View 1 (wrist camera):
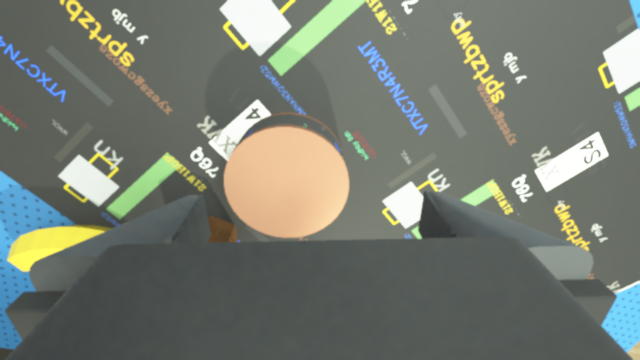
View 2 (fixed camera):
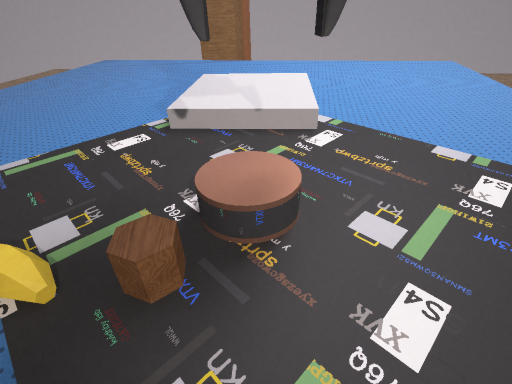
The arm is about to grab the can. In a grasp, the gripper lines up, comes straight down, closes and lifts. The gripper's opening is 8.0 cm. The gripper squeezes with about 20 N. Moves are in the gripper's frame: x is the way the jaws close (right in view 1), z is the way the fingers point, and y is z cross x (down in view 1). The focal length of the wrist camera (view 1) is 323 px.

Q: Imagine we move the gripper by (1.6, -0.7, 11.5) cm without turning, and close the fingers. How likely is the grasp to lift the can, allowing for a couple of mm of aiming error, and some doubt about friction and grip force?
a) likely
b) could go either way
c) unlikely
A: c

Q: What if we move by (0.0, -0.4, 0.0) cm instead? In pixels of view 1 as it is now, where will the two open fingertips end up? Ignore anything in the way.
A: (205, 206) and (421, 202)

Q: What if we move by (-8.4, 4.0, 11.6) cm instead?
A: (147, 178) and (255, 176)

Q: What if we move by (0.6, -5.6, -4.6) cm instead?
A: (112, 78) and (581, 73)

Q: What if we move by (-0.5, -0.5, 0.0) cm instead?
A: (191, 203) and (409, 199)
